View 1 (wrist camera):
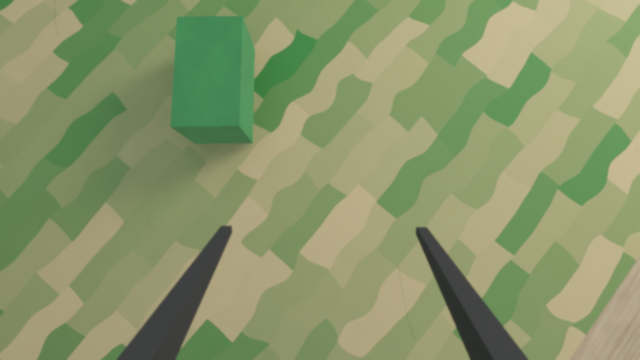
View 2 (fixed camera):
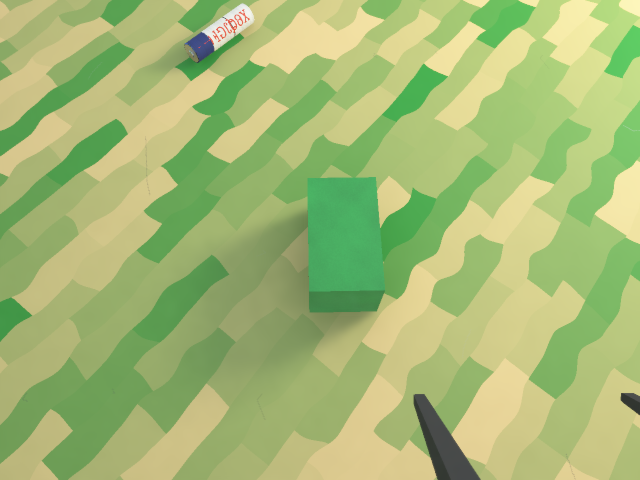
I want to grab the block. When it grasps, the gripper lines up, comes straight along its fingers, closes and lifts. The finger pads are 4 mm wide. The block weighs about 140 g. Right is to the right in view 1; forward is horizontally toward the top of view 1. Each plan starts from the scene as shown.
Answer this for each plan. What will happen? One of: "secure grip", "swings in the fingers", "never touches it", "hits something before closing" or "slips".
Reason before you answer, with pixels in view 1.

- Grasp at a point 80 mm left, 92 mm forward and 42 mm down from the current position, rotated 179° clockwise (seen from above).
Open fingertips: (135, 93) and (273, 91)
Their height above the table: 41 mm
Way in: clear.
The fingers overlap it by 4 mm from their tips.
Width at the pads: 45 mm
Once gripped, the pads press on it head-on.
Weight: about 140 g
Center of mass: (217, 83)
The pads can hold that.
Answer: secure grip

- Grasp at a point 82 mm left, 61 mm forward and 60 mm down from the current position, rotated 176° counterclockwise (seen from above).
Open fingertips: (143, 138) and (273, 148)
Their height above the table: 23 mm
Way in: clear.
The fingers overlap it by 24 mm from their tips.
Width at the pads: 45 mm
Once gripped, the pads press on it head-on.
Weight: about 140 g
Center of mass: (217, 83)
The pads can hold that.
Answer: secure grip

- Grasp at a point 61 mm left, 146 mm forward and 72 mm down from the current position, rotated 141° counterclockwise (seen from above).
Open fingertips: (202, 8) and (291, 78)
Their height above the table: 11 mm
Way in: clear.
The fingers overlap it by 11 mm from their tips.
They meet a corner or a slope.
That's too steep for friction to hold.
Answer: slips

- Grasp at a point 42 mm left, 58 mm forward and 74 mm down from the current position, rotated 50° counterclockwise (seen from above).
Open fingertips: (225, 200) and (309, 107)
Their height above the table: 9 mm
Way in: clear.
Between the pads: nothing. They close 18 mm to the side of it.
Answer: never touches it

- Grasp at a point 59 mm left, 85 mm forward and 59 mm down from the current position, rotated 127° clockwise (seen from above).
Open fingertips: (200, 162) and (282, 63)
Their height above the table: 24 mm
Way in: clear.
The fingers overlap it by 23 mm from their tips.
They meet a corner or a slope.
That's too steep for friction to hold.
Answer: slips
